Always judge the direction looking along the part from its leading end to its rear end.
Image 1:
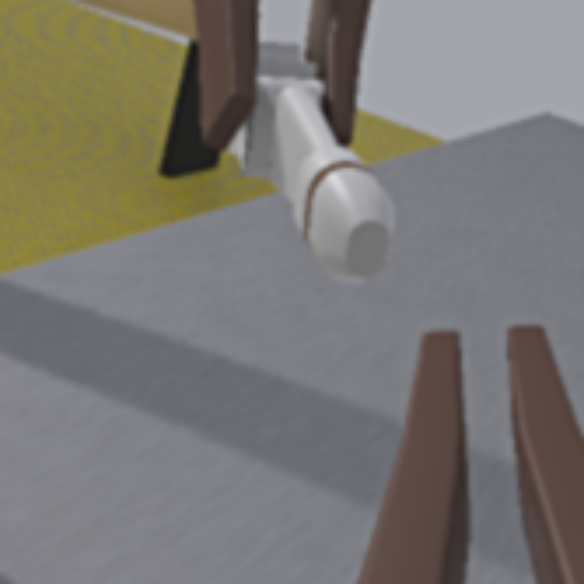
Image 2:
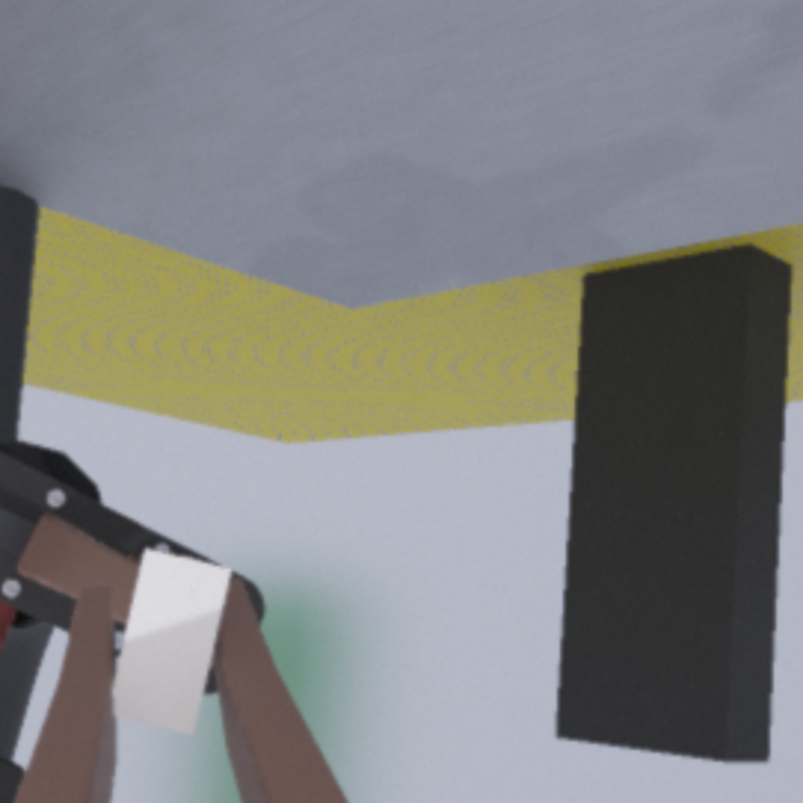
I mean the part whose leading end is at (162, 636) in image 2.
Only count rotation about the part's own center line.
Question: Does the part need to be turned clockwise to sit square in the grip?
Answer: yes
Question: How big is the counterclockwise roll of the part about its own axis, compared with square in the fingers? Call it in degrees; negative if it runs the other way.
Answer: 17
